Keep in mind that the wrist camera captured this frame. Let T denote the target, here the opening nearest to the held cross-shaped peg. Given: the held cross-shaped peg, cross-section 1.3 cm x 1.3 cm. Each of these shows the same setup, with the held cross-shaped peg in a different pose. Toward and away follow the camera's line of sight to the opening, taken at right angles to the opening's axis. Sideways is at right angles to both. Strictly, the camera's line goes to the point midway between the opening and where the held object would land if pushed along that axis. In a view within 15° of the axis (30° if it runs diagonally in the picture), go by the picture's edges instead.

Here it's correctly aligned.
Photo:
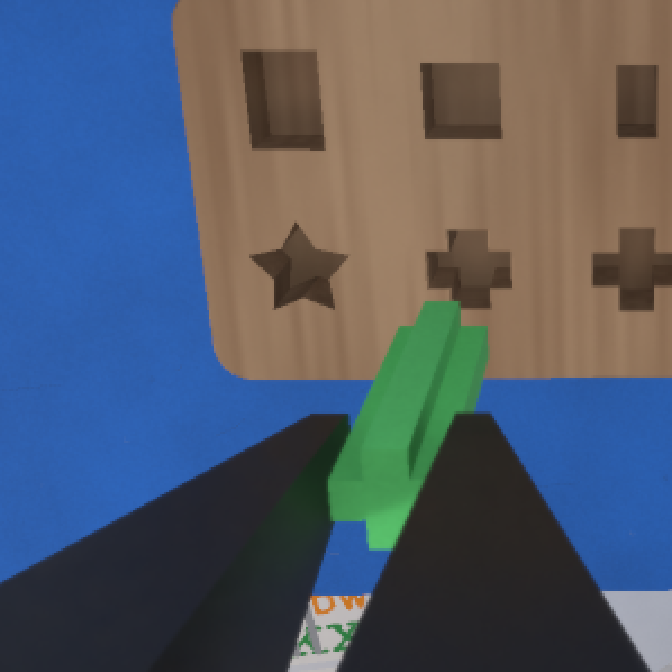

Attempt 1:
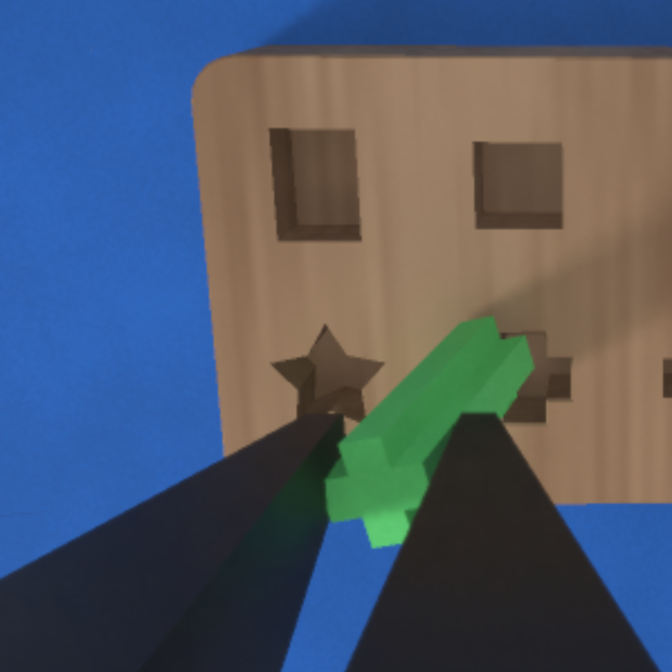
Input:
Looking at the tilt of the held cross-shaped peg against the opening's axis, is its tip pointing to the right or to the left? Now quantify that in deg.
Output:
right, 10°
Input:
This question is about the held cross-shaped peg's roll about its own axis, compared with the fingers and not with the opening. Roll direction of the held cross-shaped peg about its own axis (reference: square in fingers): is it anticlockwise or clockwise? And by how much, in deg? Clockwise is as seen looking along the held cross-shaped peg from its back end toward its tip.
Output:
anticlockwise, 15°
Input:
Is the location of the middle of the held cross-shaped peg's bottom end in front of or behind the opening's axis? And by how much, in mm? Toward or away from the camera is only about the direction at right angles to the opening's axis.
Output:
in front, 2.4 mm
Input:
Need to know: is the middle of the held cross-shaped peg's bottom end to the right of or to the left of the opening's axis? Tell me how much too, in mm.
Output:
left, 5.7 mm
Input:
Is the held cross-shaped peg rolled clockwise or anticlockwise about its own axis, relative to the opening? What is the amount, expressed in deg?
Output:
anticlockwise, 15°
